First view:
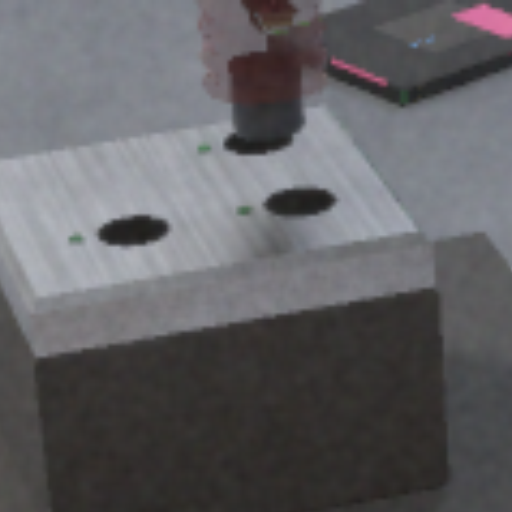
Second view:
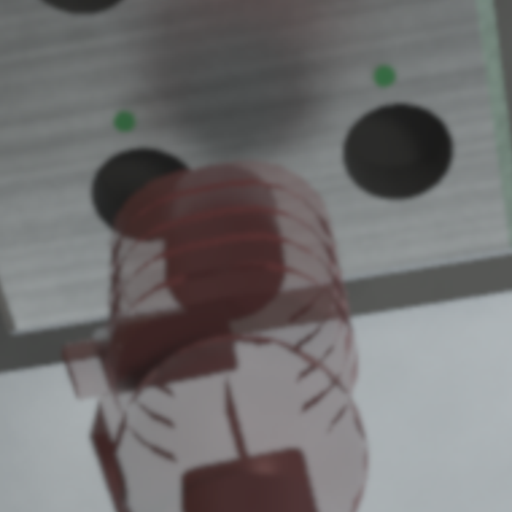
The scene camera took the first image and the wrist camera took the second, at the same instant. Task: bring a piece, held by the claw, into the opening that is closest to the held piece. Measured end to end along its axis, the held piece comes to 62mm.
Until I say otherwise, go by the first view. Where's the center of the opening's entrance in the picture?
[300, 202]
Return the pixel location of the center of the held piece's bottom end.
[269, 129]
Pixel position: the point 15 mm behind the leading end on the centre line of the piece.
[260, 18]
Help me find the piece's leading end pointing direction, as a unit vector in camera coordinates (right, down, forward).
[0.08, 0.85, 0.51]
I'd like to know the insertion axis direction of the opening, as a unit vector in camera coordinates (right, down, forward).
[0.08, 0.81, 0.58]
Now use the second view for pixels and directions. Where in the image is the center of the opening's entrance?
[145, 195]
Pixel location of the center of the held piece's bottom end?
[220, 210]
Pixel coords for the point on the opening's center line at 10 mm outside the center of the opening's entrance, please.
[136, 256]
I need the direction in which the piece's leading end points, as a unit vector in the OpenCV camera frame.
[-0.09, -0.52, 0.85]
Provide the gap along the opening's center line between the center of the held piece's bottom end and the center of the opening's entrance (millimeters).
7.8 mm
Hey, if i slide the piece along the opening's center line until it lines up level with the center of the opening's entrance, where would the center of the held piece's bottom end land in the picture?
[223, 165]
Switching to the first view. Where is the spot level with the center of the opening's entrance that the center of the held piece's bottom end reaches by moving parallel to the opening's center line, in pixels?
[273, 183]
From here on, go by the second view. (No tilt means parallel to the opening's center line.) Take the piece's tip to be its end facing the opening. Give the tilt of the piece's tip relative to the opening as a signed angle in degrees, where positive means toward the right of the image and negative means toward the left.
-5°
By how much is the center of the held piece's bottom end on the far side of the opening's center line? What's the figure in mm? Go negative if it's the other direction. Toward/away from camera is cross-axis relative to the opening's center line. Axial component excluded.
-4.0
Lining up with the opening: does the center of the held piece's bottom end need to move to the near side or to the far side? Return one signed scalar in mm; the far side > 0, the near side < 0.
4.0
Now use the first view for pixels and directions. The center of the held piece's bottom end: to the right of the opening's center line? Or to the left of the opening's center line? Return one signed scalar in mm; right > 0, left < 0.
-3.3
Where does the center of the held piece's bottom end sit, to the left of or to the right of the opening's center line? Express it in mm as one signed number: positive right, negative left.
-3.3
